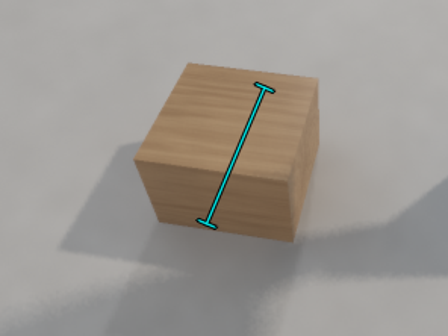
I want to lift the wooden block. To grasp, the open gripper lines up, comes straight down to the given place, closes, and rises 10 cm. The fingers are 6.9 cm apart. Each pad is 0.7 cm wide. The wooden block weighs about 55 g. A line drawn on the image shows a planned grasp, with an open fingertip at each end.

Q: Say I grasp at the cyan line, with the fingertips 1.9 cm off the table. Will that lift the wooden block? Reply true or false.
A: true
